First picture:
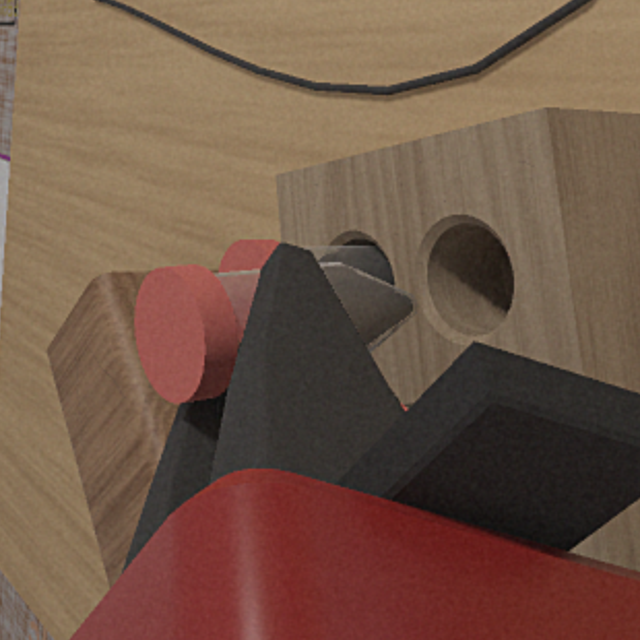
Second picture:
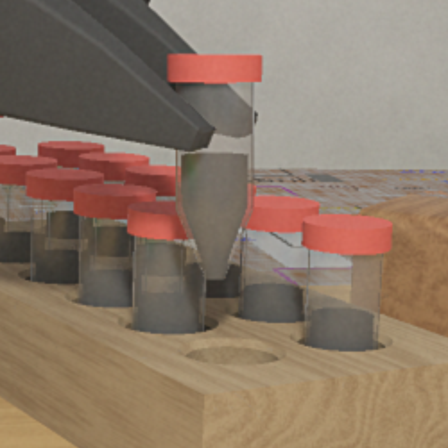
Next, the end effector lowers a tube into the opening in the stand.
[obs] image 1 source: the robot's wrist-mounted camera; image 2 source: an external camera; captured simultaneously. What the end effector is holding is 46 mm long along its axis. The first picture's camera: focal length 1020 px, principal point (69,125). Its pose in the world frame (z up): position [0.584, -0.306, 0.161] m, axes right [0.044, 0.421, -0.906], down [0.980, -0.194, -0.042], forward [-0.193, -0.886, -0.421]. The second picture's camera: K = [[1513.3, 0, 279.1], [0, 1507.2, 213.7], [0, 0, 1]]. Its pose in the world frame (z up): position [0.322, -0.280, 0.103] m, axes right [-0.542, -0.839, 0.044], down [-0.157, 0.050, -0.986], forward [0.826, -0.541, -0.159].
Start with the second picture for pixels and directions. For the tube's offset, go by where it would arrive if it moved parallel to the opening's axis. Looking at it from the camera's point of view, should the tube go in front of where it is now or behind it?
front
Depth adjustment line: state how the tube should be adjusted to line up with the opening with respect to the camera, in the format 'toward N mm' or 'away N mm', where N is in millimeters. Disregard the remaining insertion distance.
toward 2.1 mm
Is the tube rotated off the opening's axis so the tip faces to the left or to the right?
right
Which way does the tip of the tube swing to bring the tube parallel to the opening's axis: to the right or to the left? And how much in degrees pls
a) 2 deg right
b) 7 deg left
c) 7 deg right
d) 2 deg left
d
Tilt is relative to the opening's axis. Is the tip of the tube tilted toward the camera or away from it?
toward
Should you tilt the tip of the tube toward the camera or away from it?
away
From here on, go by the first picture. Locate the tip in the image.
(408,304)
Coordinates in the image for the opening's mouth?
(461,279)
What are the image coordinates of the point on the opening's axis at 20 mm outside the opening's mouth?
(370,281)
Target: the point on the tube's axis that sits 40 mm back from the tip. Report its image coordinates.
(201,330)
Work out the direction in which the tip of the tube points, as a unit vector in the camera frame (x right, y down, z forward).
[0.90, -0.02, 0.44]
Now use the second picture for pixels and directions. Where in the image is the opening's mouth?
(232,351)
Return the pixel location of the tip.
(214,278)
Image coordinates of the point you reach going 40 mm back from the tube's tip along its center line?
(214,83)
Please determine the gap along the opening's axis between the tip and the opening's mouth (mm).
14.8 mm
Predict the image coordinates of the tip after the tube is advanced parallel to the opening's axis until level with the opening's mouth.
(212,347)
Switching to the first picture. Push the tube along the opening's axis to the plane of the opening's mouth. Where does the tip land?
(476,302)
